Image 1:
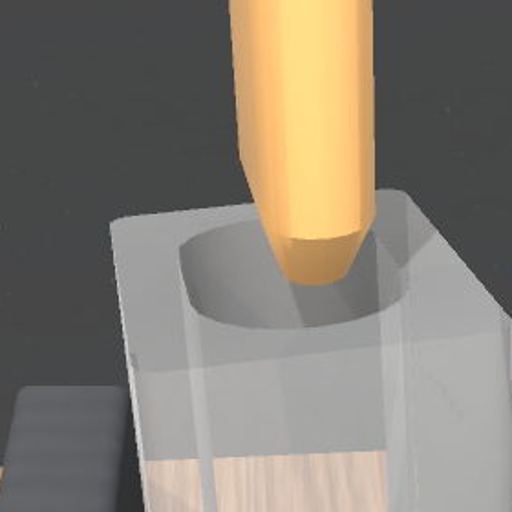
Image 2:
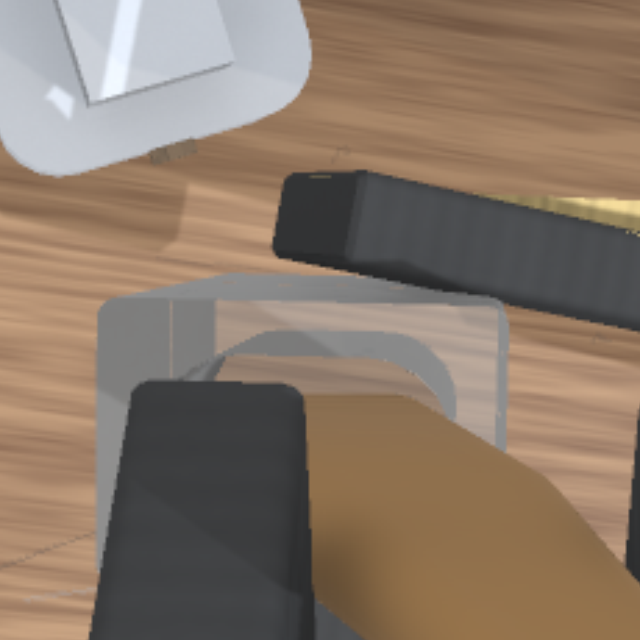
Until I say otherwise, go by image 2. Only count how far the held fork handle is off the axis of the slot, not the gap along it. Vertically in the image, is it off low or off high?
High

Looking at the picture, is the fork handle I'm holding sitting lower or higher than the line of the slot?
higher

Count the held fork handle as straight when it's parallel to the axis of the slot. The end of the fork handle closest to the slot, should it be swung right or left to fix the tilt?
It should be swung right.

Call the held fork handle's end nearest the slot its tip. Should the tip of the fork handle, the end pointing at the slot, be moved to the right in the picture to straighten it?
Yes

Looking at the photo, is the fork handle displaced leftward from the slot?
No

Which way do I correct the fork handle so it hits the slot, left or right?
left

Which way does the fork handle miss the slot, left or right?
right
